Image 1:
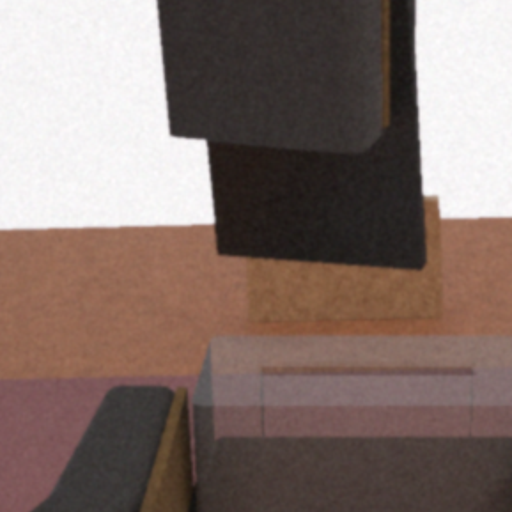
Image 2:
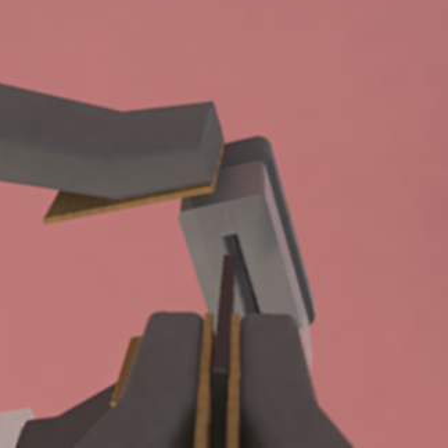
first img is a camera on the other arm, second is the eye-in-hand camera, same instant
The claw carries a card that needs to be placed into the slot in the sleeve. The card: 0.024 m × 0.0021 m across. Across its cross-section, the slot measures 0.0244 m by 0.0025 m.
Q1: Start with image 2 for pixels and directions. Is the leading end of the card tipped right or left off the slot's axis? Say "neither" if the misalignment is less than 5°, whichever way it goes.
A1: neither

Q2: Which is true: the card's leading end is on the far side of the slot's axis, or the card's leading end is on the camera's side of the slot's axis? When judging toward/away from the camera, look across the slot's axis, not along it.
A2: Camera's side

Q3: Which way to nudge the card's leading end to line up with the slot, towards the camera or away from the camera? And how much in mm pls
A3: Away, 4.2 mm

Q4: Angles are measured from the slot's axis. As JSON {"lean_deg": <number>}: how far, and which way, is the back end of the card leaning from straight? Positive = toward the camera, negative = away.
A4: {"lean_deg": 2.9}

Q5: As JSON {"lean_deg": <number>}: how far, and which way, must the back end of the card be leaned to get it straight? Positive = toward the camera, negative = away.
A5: {"lean_deg": -2.9}

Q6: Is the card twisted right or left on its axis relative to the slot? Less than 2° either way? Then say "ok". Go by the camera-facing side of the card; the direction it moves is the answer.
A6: Right

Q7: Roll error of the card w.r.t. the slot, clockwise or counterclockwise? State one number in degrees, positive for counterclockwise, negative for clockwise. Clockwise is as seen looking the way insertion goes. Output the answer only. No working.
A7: -16.5

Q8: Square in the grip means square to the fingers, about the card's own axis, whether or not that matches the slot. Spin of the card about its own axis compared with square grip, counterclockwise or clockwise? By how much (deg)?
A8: Clockwise, 1.2°
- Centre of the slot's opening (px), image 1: [366, 368]
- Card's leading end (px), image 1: [320, 260]
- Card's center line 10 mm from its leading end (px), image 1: [313, 175]
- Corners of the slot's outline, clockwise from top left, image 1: [262, 363], [471, 363], [472, 373], [259, 373]
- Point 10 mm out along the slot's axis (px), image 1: [366, 288]
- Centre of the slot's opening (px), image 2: [247, 293]
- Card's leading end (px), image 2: [227, 318]
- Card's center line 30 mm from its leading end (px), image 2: [218, 437]
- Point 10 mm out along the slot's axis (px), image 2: [247, 325]
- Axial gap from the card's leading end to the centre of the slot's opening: 14.4 mm
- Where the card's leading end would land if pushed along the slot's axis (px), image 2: [229, 272]
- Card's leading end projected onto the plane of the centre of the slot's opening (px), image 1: [322, 377]
